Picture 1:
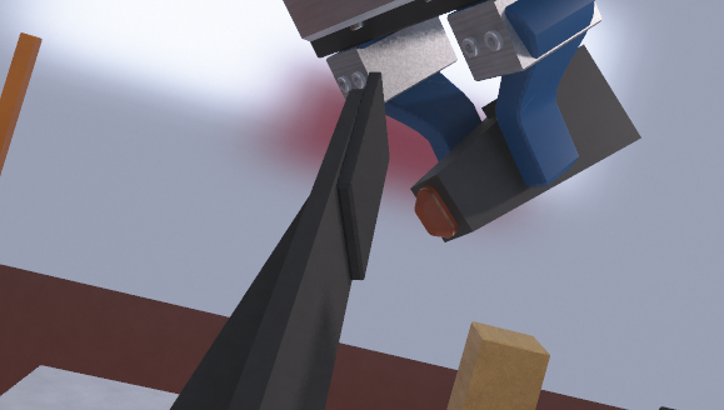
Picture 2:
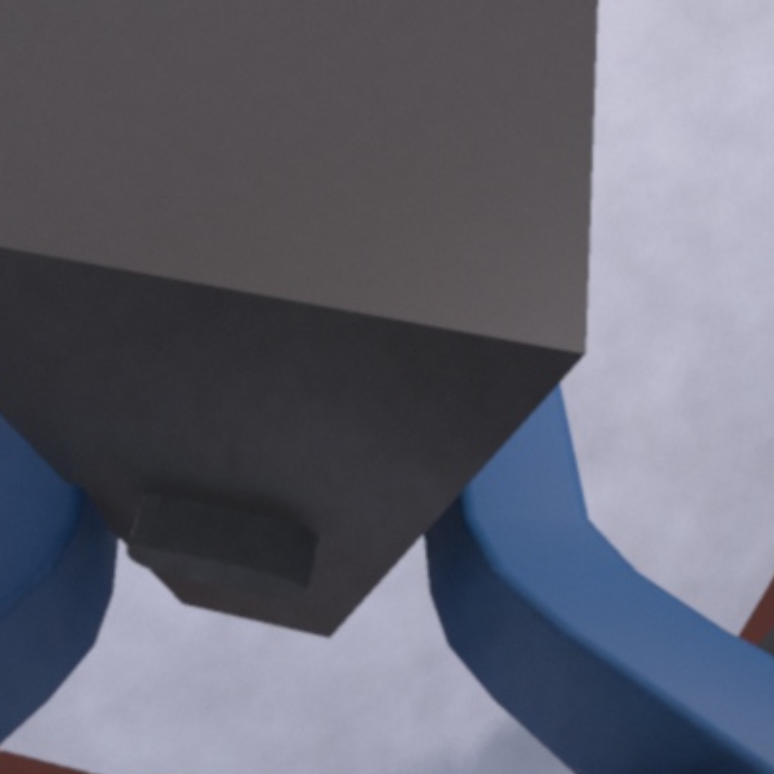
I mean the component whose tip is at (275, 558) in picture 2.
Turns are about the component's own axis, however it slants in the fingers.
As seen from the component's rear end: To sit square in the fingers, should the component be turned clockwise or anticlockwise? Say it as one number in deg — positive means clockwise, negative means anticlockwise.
-12.9
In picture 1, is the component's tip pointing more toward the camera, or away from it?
toward
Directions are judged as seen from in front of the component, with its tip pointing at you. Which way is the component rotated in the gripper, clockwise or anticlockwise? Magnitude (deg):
12.9° anticlockwise
